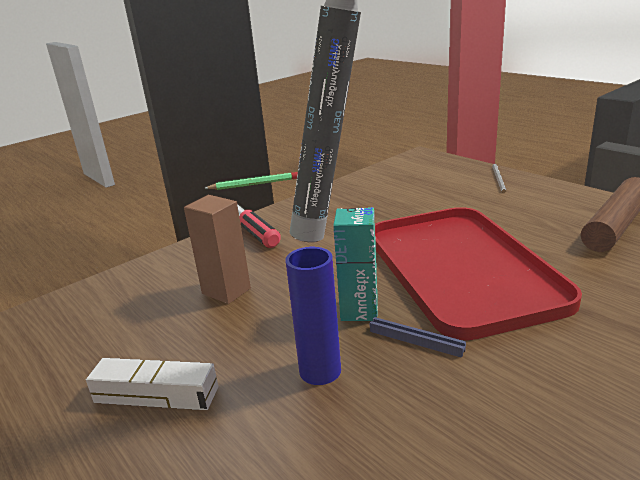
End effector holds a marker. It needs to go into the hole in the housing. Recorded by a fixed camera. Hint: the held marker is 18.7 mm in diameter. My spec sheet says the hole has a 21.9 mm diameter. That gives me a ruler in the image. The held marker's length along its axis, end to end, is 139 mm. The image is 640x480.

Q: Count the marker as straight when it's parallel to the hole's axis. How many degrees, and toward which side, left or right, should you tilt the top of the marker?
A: 13 degrees, left

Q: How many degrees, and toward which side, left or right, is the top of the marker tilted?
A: 13 degrees, right

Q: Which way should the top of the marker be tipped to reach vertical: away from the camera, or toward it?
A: toward

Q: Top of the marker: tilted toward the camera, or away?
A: Away

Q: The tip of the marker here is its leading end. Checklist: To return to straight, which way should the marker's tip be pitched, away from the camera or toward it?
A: The tip should be pitched 3° away from the camera.
